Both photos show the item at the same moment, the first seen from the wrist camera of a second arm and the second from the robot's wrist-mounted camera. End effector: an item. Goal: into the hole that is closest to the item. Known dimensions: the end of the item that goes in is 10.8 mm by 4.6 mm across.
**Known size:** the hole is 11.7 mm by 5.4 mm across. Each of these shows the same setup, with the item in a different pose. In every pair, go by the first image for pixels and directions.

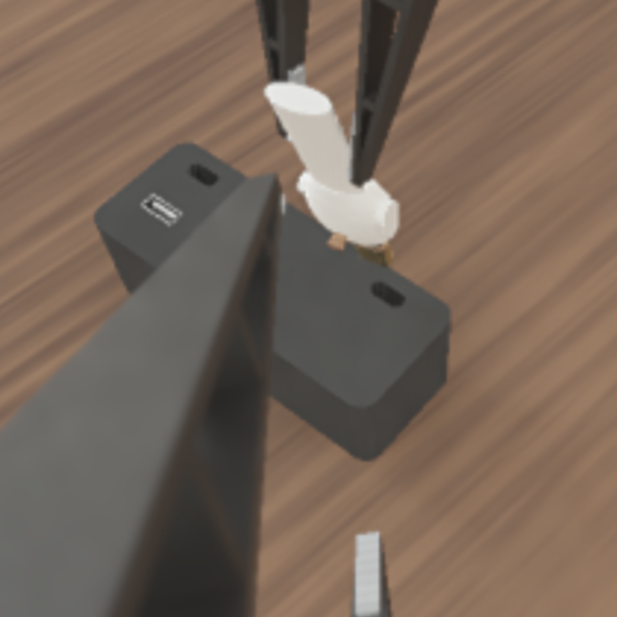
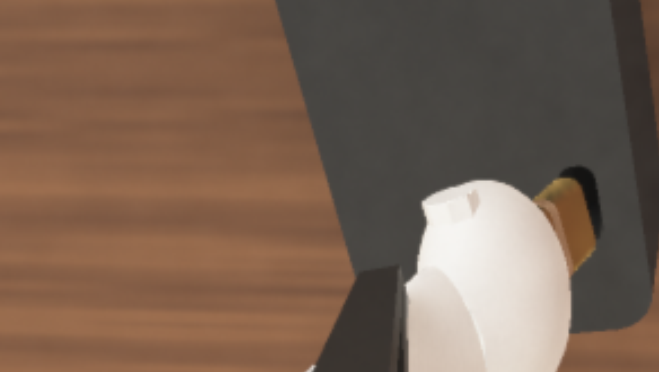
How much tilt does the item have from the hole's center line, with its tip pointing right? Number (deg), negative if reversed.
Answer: 13.4
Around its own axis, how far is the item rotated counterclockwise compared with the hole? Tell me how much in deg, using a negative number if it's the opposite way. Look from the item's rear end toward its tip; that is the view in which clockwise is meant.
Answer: 7.7
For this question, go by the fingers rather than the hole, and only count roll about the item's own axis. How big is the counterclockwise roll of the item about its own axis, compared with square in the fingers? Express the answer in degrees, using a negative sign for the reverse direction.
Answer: 9.5

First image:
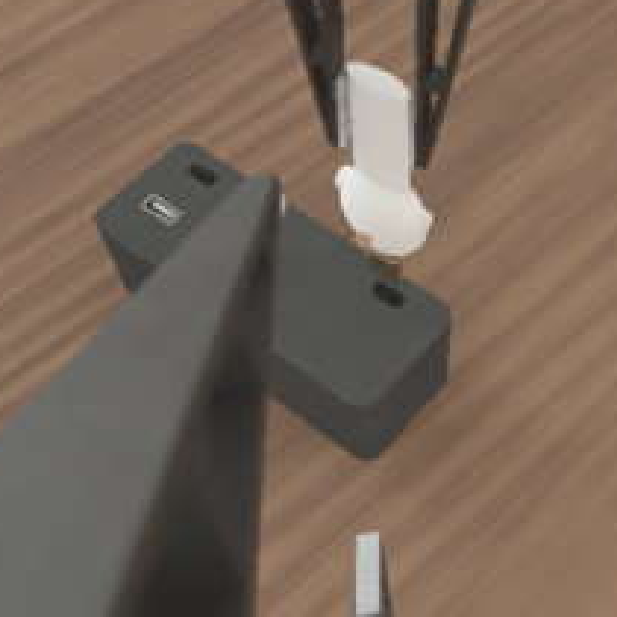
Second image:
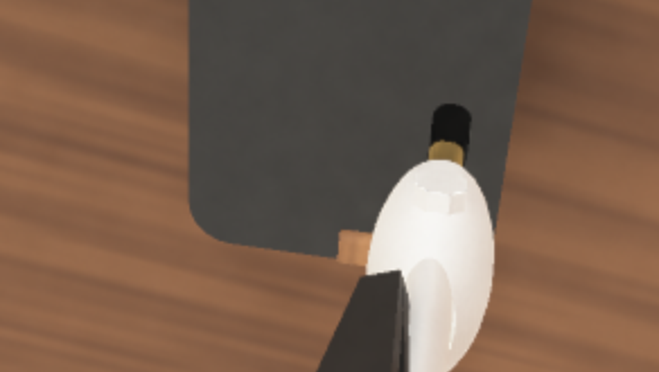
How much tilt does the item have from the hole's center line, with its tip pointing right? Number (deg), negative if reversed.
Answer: 0.1
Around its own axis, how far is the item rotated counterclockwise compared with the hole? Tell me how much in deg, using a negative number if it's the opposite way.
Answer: 0.0
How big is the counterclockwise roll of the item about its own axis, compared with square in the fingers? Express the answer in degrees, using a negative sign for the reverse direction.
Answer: -19.6
